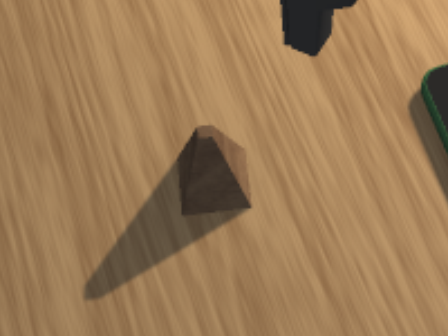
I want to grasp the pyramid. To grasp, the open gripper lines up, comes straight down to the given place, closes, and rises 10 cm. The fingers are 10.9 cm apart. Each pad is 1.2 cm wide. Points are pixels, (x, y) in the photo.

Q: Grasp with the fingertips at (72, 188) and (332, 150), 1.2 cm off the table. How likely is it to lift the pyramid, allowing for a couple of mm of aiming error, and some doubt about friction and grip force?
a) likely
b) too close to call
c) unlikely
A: a
